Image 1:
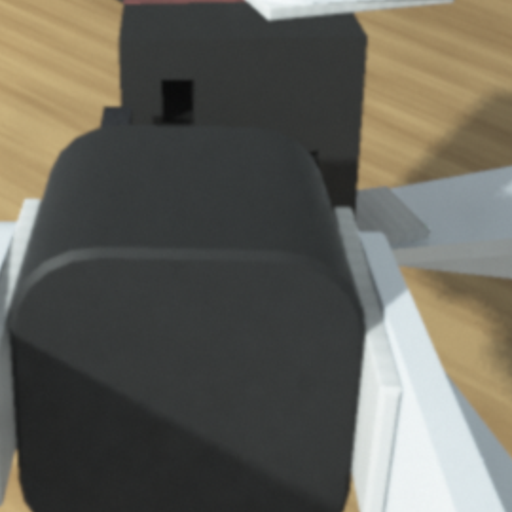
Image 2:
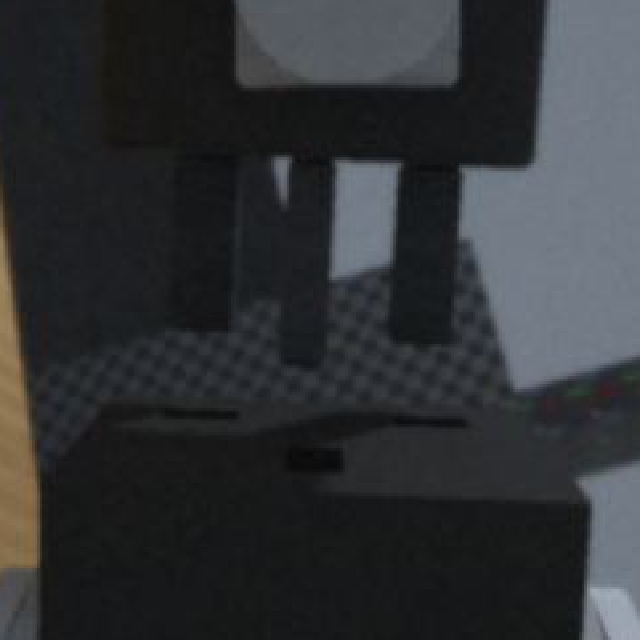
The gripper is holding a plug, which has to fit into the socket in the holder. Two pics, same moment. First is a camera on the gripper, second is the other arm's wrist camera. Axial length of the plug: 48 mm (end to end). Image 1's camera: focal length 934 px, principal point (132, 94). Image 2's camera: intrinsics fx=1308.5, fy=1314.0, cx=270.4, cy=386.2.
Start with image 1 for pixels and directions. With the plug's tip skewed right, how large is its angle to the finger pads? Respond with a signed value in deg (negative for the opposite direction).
-1
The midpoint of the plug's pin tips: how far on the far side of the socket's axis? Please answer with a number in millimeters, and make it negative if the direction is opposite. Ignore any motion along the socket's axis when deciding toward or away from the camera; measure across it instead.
0
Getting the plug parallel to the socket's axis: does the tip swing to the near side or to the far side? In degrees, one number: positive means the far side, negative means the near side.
-1
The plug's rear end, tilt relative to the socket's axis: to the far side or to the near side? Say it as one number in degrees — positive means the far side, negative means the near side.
-1
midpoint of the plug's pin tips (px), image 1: (182, 194)
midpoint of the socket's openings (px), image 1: (240, 166)
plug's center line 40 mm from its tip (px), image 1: (184, 364)
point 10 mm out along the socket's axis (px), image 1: (245, 197)
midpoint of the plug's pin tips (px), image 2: (306, 349)
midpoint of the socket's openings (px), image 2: (315, 439)
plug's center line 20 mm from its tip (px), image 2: (317, 133)
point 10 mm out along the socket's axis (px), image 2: (318, 327)
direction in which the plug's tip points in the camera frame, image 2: [-0.05, 0.98, 0.17]
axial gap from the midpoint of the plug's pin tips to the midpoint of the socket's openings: 7 mm
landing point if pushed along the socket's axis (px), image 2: (304, 418)
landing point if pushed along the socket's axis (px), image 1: (182, 173)
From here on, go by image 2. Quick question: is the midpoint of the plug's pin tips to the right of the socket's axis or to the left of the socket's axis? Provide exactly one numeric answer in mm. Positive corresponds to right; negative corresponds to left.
-1
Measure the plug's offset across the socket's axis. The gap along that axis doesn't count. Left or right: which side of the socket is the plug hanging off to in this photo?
left
